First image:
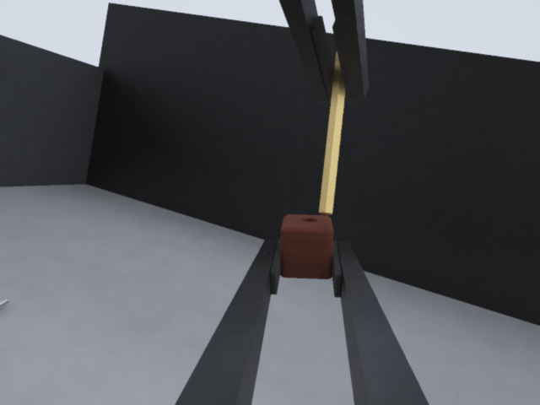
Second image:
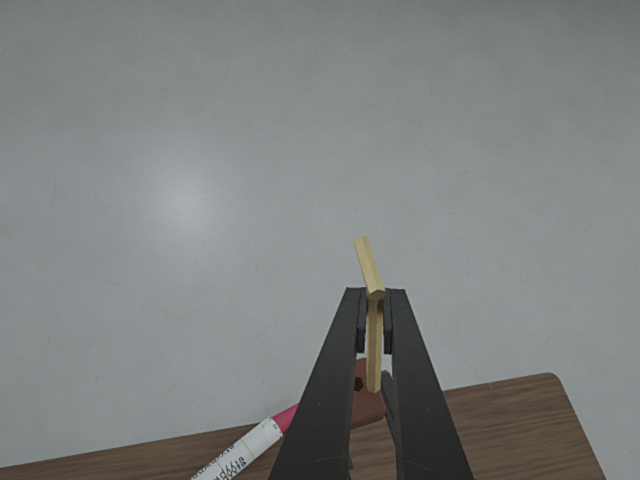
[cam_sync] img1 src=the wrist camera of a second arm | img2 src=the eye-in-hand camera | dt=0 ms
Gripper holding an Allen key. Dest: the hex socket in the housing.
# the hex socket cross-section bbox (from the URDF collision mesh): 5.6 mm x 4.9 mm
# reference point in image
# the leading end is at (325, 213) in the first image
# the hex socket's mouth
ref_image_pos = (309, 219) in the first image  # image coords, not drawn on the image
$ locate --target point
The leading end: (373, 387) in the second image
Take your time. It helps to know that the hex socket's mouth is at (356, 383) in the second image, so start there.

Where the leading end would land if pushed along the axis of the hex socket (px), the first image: (325, 222)
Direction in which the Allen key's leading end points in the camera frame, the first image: [-0.12, 0.99, -0.10]
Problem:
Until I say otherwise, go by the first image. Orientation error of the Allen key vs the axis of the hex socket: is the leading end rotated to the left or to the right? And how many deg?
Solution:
Left, 5 deg
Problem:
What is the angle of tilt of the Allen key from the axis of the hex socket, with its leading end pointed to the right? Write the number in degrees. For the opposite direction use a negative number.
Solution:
-5
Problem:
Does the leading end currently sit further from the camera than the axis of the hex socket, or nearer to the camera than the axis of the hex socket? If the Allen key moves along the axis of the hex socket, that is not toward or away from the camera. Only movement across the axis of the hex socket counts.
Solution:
Nearer
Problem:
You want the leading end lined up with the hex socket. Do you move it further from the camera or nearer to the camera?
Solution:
Further
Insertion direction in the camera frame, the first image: [-0.01, 0.98, 0.19]
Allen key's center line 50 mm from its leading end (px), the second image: (375, 294)
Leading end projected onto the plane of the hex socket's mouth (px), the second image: (373, 389)
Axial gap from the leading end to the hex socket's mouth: 3 mm
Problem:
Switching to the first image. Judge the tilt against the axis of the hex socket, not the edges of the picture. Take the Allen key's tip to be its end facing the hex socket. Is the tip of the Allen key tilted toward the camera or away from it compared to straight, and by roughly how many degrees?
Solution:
Toward the camera, 17°
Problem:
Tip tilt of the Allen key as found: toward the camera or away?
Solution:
As found, the tip is tilted 17° toward the camera.
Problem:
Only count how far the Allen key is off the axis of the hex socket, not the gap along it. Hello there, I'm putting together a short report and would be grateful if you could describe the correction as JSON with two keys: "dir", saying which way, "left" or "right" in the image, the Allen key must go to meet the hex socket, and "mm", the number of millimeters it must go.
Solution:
{"dir": "left", "mm": 5}
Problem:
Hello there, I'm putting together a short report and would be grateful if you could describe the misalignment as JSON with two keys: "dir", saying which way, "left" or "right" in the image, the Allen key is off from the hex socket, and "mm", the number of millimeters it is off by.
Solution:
{"dir": "right", "mm": 5}
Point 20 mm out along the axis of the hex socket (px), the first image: (311, 159)
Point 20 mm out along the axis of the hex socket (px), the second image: (355, 370)
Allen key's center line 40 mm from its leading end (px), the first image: (338, 94)
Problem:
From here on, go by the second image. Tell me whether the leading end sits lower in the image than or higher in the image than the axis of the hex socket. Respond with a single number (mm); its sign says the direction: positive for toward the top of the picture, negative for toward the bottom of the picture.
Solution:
-2
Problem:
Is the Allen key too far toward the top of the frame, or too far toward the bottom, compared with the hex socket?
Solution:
Too far toward the bottom
